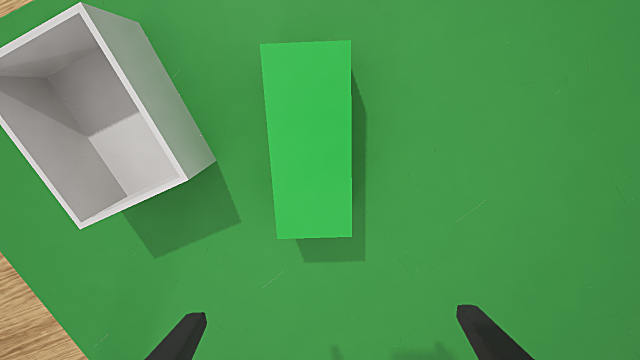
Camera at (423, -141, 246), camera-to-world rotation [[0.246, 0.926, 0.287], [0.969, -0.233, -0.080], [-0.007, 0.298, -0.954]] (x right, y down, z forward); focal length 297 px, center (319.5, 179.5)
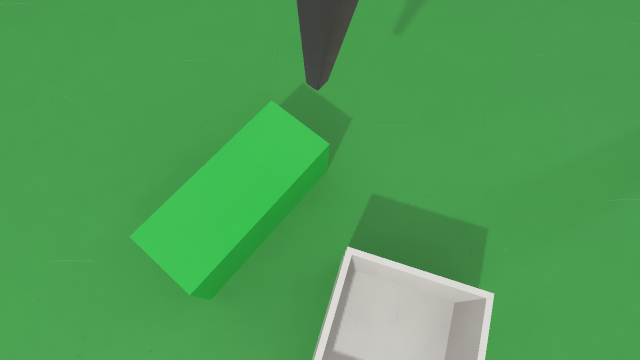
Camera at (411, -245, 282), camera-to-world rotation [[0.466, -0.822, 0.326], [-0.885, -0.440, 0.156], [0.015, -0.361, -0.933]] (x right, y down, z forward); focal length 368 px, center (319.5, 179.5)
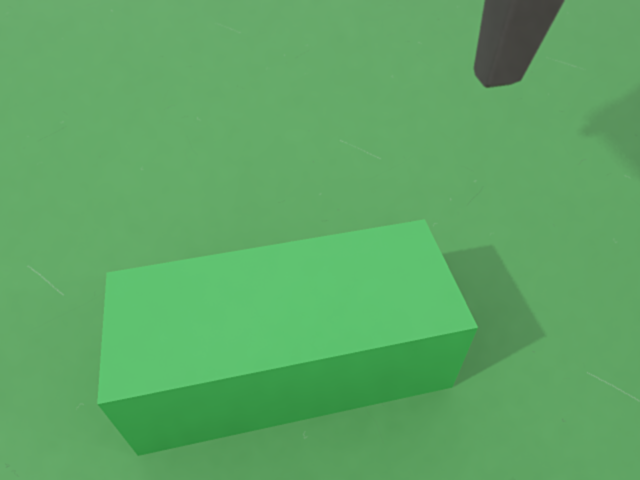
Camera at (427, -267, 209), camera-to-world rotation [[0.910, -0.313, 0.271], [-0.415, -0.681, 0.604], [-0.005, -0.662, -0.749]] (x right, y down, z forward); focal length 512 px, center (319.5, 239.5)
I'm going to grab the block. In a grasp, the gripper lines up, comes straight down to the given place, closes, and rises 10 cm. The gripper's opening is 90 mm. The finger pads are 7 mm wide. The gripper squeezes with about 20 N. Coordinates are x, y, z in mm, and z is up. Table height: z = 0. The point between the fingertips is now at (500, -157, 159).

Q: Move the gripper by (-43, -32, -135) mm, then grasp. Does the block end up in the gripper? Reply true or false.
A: false

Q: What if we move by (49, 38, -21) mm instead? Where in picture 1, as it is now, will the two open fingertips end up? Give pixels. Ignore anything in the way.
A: (337, 351) and (532, 346)

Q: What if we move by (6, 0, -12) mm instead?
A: (221, 309) and (445, 302)

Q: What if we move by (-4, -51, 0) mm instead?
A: (75, 337) and (316, 330)

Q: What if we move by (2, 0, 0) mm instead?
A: (208, 322) and (457, 315)

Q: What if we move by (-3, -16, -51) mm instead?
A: (212, 248) and (384, 242)
